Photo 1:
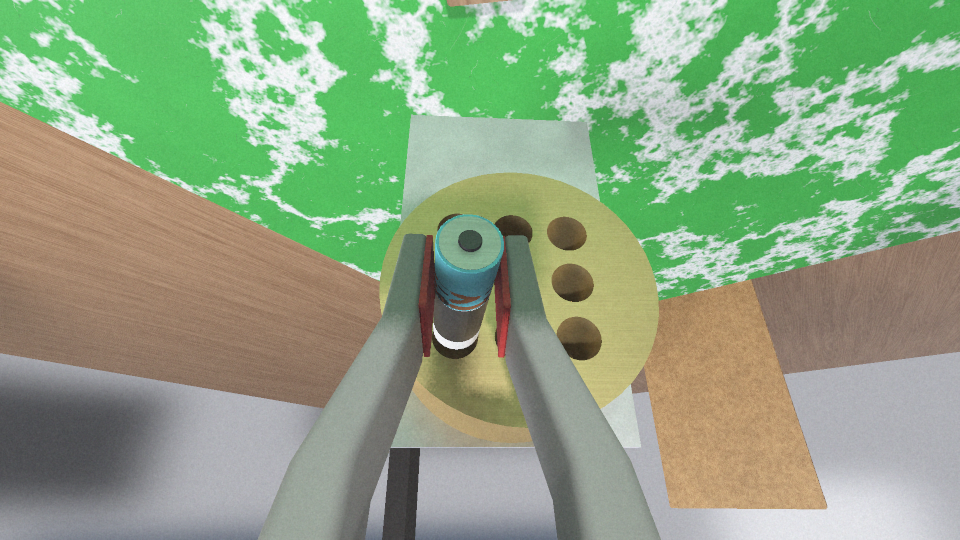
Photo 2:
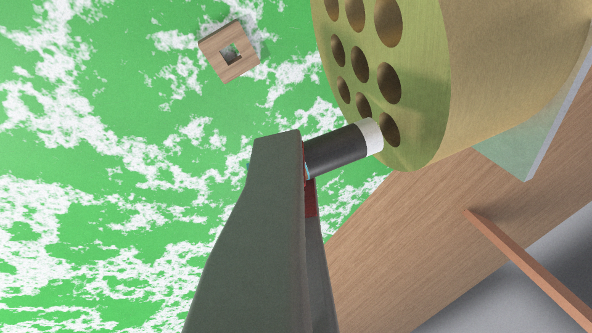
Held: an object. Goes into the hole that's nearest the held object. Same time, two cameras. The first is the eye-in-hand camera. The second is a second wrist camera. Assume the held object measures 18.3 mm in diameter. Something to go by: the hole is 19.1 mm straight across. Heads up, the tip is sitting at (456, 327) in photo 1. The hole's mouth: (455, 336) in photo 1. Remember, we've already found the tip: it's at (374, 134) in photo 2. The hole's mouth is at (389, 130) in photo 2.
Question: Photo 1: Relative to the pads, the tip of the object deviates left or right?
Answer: left
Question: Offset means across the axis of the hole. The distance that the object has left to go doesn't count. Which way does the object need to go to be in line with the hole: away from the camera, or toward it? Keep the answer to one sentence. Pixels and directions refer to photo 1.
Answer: It needs to go toward the camera.
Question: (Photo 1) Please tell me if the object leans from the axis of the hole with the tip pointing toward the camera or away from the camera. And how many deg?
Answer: 0°
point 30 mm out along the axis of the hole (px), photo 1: (455, 308)
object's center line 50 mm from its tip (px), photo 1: (465, 268)
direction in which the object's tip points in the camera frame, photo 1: [-0.10, 0.47, 0.88]
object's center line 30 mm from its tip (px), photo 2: (319, 155)
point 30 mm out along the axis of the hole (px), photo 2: (335, 153)
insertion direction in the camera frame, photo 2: [0.92, -0.39, 0.07]
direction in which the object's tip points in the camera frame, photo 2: [0.93, -0.36, 0.10]
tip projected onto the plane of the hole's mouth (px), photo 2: (387, 128)
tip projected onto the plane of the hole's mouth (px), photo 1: (456, 333)
